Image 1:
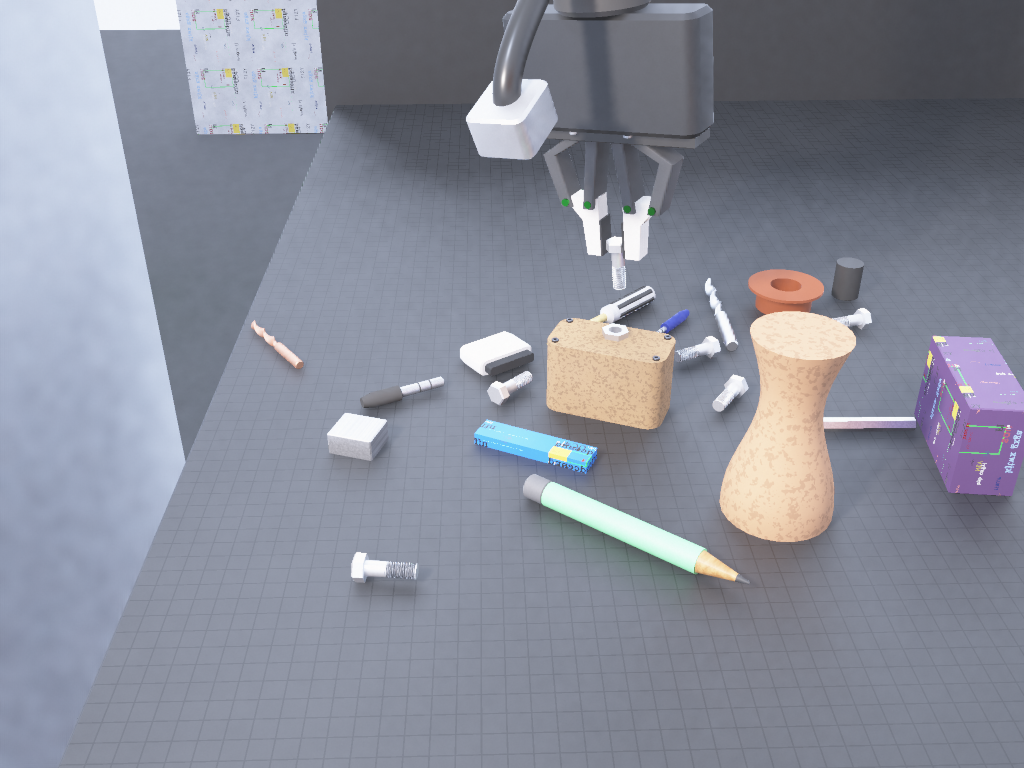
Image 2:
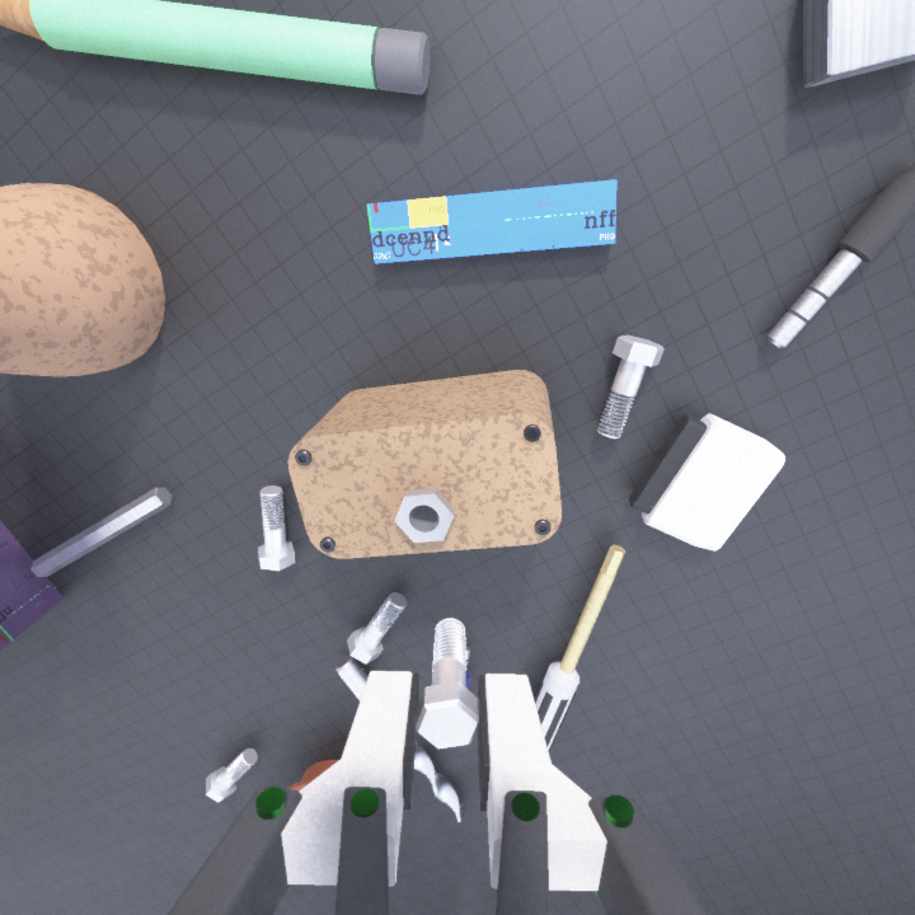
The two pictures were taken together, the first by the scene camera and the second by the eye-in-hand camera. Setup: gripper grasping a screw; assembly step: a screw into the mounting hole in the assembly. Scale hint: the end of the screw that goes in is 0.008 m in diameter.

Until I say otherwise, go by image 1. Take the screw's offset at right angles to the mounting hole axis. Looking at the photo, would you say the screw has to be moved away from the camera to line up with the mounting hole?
No
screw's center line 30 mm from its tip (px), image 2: (447, 724)
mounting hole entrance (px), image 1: (615, 329)
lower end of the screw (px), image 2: (450, 629)
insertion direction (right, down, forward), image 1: [0.00, 0.86, 0.51]
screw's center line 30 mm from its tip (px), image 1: (617, 241)
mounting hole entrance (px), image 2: (424, 518)
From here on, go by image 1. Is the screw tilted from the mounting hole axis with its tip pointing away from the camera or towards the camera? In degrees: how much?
towards, 1.1 deg
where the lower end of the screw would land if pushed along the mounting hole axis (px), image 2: (456, 592)
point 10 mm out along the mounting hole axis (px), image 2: (417, 538)
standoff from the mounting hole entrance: 16 mm
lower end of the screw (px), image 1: (619, 287)
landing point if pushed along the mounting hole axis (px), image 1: (618, 311)
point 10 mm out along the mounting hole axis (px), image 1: (616, 314)
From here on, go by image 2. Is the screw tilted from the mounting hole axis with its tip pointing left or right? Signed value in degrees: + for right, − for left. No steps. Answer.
-5.4
